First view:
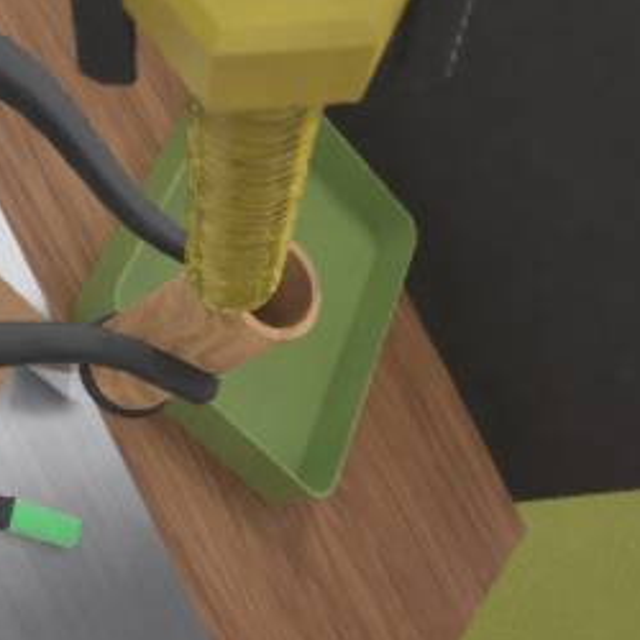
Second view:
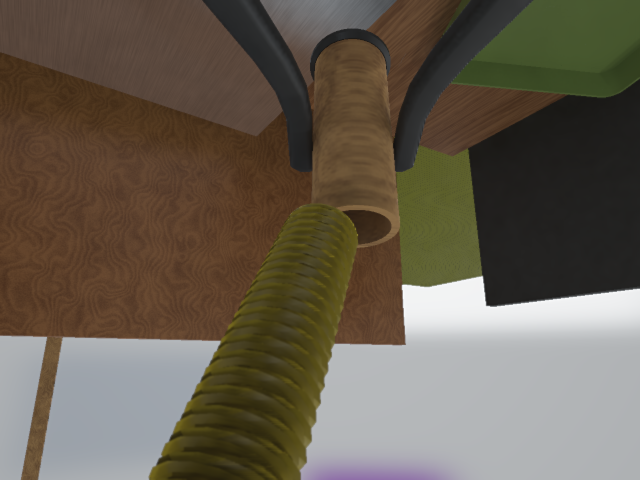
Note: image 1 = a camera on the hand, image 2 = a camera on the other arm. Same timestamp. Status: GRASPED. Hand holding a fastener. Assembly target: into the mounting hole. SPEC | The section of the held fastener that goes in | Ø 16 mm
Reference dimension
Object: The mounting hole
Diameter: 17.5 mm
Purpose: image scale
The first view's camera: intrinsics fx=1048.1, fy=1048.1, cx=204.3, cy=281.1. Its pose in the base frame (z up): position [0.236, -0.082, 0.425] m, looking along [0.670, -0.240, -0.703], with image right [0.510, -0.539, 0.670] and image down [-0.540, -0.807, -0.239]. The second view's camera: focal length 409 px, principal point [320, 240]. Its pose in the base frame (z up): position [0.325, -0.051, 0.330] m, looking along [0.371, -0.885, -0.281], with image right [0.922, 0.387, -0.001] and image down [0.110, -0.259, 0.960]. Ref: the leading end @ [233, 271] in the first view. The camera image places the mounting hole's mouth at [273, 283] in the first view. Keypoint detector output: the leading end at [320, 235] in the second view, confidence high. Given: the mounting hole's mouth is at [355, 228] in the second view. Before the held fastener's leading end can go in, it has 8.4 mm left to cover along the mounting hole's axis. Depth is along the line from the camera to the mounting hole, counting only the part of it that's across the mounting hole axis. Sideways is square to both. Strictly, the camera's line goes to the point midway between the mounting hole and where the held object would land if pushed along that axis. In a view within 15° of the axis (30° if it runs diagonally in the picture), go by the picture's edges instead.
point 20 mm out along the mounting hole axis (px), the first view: [343, 244]
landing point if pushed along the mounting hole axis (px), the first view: [206, 287]
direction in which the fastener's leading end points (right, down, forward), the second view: [0.21, -0.55, 0.81]
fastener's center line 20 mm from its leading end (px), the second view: [296, 300]

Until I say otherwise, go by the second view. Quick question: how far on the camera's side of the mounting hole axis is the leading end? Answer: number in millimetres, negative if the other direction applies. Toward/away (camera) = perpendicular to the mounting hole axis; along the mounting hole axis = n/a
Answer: 13

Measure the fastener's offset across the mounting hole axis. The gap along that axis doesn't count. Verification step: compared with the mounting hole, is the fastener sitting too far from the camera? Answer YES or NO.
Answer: NO

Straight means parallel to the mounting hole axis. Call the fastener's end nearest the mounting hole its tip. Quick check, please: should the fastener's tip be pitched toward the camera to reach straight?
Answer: Yes

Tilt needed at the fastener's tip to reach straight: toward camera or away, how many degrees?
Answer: Toward, 29°
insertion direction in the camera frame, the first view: [-0.53, 0.33, 0.79]
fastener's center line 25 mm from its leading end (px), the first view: [241, 209]
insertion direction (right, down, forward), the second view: [0.01, -0.89, 0.46]
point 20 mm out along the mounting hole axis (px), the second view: [357, 308]
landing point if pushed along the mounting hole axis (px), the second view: [321, 200]

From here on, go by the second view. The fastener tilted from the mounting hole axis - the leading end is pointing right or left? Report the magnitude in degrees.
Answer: right, 10°

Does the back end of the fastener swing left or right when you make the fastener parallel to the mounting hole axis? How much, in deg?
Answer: right, 10°
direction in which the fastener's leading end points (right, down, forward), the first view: [-0.02, 0.35, 0.94]

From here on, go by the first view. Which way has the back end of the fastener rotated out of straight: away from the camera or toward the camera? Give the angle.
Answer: Toward the camera, 27°
